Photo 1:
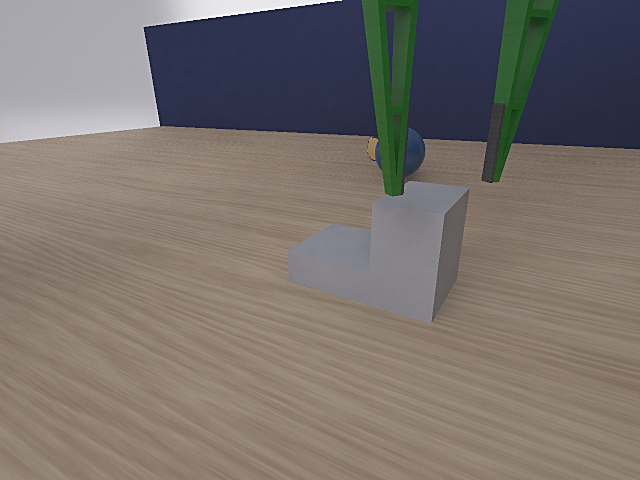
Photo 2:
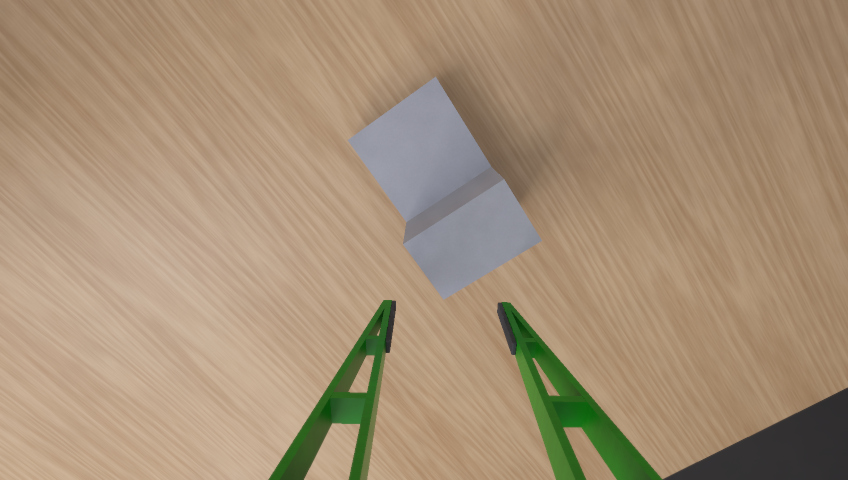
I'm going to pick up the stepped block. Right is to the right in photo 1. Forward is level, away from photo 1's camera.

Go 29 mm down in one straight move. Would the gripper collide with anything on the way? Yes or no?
No
